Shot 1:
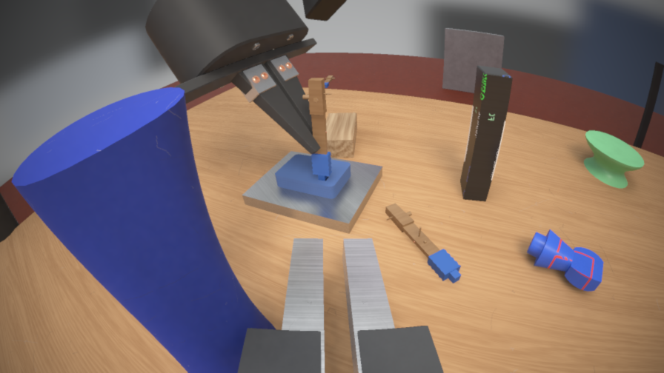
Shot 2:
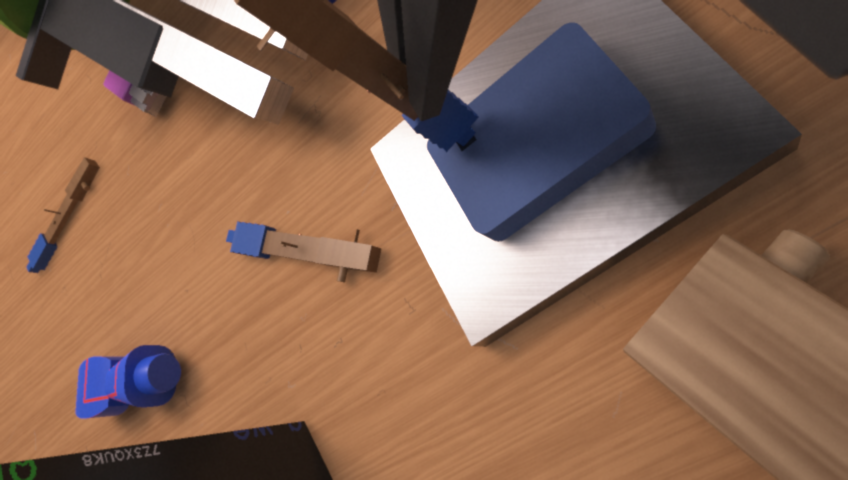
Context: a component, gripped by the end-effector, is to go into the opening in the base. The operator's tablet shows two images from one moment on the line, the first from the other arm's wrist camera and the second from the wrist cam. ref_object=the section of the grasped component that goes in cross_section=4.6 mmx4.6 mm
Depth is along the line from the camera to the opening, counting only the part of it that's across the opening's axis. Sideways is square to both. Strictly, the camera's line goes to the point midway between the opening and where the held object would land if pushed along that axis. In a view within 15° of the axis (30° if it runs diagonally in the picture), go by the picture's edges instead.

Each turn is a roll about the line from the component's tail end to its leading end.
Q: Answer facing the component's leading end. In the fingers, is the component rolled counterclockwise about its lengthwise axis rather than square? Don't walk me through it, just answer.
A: No
